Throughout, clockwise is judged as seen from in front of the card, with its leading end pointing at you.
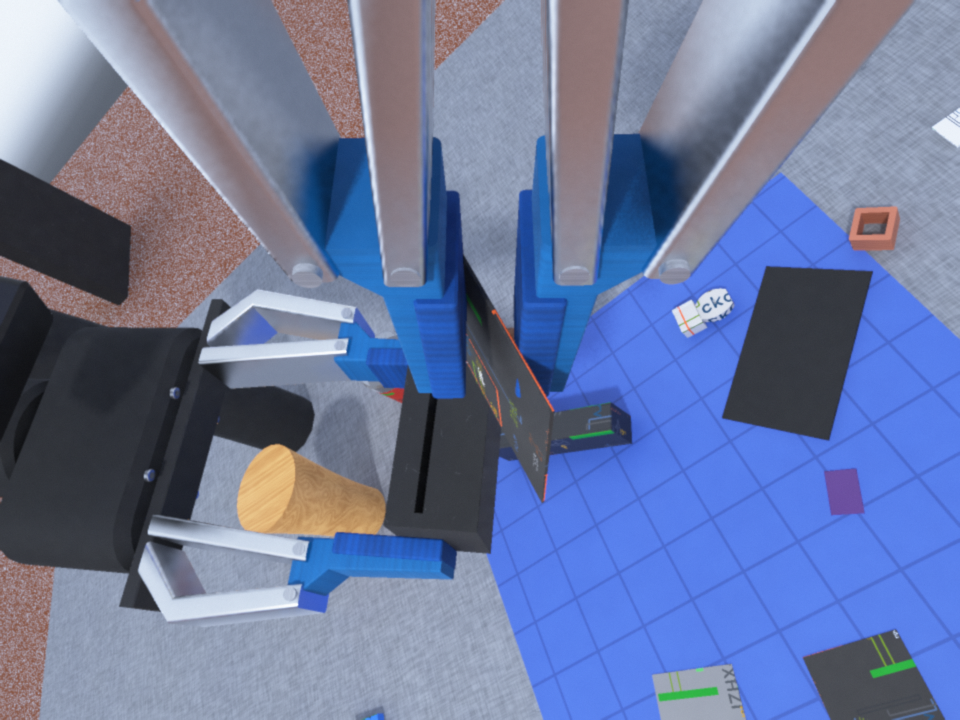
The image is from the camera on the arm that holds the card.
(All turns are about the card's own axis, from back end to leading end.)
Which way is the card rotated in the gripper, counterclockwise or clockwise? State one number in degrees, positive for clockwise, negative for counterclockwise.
26
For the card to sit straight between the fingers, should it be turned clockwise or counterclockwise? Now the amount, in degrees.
counterclockwise, 26°
